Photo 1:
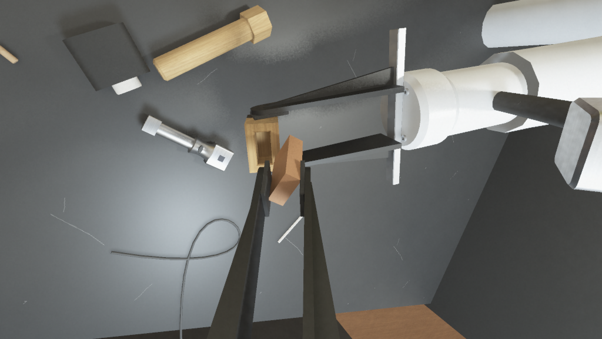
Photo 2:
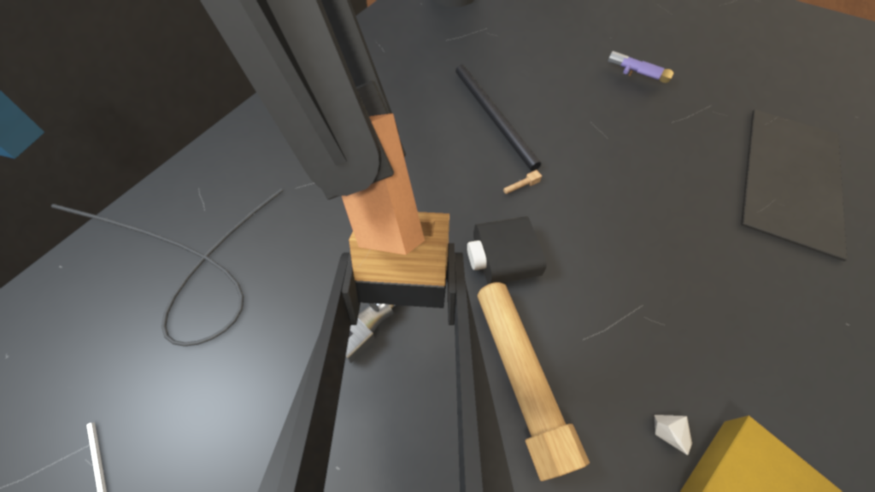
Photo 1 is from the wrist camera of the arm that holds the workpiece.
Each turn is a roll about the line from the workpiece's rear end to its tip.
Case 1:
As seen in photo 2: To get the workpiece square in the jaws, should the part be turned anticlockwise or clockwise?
Anticlockwise
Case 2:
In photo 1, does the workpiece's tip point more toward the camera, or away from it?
Away
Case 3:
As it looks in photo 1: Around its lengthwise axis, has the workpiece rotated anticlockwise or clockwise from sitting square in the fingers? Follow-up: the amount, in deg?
31 deg clockwise
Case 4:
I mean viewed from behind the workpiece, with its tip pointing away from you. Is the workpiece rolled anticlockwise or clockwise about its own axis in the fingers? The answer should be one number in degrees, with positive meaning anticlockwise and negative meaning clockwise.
-31
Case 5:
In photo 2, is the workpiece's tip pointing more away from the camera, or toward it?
Away
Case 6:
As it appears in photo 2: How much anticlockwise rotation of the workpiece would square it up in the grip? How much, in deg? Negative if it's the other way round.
31
